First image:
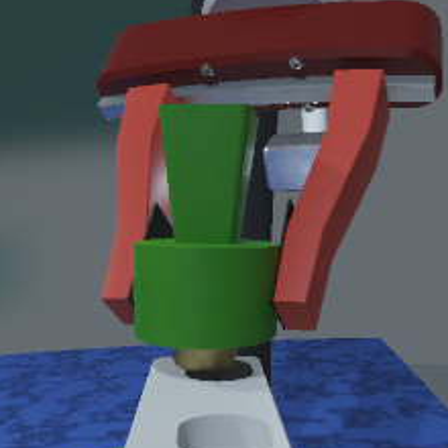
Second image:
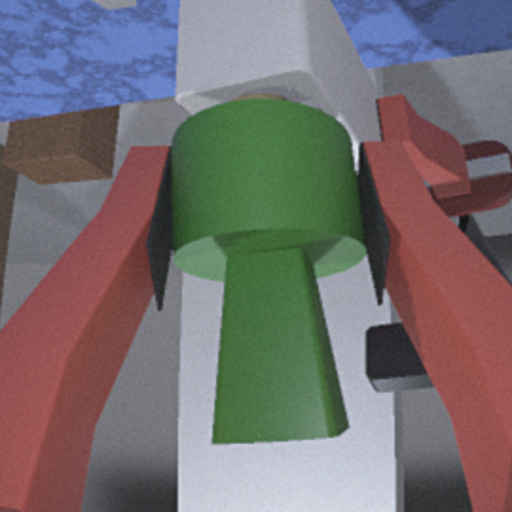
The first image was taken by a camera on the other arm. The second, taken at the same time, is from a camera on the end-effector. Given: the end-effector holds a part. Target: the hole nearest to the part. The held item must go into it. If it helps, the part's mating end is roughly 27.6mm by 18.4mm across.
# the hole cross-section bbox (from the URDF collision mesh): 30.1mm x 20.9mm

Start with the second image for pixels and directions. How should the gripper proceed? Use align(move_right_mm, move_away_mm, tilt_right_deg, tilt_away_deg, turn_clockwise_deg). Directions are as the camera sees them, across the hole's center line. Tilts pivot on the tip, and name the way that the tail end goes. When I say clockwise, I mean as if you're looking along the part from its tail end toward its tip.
align(4.8, 2.1, -2, 0, -10)

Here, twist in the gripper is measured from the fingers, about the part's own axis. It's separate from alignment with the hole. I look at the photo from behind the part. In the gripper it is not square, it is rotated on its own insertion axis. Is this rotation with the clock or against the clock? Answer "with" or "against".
against

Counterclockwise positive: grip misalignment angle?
+12°

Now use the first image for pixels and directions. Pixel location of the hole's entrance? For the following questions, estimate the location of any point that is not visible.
(218, 369)

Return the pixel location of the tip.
(206, 360)

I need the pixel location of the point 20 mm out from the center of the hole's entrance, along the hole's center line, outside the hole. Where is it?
(217, 305)

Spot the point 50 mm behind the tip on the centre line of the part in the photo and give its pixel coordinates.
(209, 200)

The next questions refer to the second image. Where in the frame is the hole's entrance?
(280, 113)

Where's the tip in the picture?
(261, 117)

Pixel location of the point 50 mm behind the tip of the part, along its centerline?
(276, 315)

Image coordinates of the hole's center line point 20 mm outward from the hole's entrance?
(284, 186)

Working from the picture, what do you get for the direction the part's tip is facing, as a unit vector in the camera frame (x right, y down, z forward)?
[-0.08, -0.89, 0.44]

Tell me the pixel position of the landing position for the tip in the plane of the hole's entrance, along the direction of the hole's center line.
(261, 110)

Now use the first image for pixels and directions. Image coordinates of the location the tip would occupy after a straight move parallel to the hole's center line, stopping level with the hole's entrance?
(206, 366)
